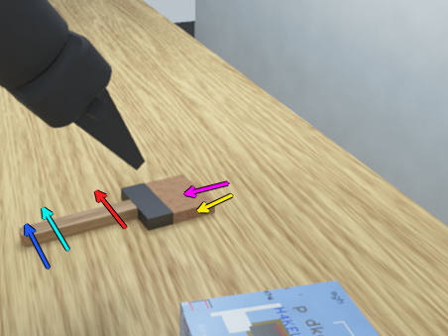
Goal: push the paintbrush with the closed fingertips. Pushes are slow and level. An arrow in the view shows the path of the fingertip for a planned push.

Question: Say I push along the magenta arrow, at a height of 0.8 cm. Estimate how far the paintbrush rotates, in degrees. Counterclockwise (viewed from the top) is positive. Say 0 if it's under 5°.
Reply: 0
